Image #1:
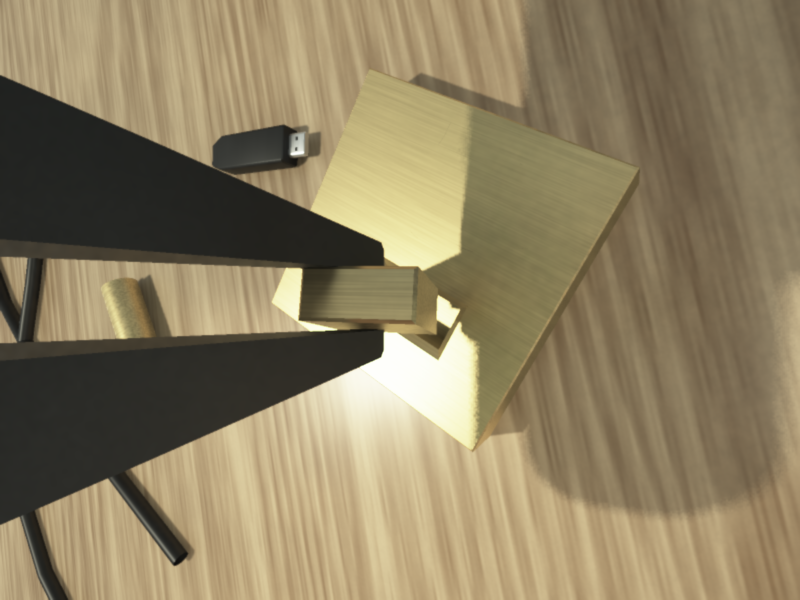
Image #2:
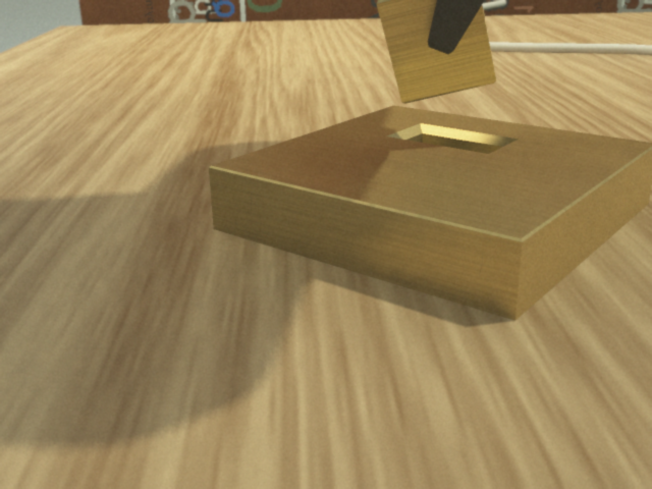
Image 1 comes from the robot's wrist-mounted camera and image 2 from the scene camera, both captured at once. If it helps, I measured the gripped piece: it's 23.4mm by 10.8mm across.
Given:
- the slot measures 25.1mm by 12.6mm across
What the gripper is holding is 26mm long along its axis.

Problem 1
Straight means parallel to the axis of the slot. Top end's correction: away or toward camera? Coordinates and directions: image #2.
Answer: away
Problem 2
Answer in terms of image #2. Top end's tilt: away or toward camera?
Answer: toward
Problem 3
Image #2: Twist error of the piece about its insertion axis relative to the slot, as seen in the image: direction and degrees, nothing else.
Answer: counterclockwise 29°
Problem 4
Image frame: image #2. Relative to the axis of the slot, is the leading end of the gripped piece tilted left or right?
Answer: Right
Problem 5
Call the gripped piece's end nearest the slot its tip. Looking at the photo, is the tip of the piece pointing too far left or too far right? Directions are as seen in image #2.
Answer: It's pointing too far right.
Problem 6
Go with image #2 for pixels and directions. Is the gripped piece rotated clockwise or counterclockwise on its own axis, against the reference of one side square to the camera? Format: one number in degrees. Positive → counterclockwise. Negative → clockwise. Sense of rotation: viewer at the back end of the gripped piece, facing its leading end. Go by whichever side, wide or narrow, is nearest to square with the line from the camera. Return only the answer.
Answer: -4
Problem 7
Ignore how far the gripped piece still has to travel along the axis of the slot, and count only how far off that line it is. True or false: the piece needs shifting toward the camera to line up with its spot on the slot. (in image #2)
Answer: True
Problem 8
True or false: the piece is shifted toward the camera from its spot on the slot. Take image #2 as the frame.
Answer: False
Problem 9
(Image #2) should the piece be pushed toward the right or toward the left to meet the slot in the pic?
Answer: toward the right
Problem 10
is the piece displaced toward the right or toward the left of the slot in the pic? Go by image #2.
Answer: toward the left
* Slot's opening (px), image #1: (408, 306)
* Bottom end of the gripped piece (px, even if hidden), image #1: (390, 310)
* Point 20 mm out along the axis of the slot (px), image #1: (370, 307)
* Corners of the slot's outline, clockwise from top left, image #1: (383, 264), (457, 308), (435, 350), (364, 303)
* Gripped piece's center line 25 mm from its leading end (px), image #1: (357, 294)
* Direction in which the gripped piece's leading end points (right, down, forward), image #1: [0.23, 0.15, 0.96]
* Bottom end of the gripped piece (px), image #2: (449, 87)
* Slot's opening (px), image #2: (451, 137)
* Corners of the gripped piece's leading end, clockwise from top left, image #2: (407, 90), (492, 70), (493, 83), (405, 103)
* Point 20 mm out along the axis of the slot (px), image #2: (455, 58)
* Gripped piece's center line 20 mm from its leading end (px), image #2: (431, 9)
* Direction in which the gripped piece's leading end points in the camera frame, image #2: [0.28, 0.84, 0.47]
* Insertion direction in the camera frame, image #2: [0.02, 0.92, 0.38]
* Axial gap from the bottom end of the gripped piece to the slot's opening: 12.7 mm
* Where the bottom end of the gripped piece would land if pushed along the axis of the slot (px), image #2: (446, 136)
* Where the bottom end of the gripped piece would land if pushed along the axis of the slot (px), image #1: (413, 309)
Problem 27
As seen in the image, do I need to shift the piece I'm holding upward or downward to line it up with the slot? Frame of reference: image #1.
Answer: upward
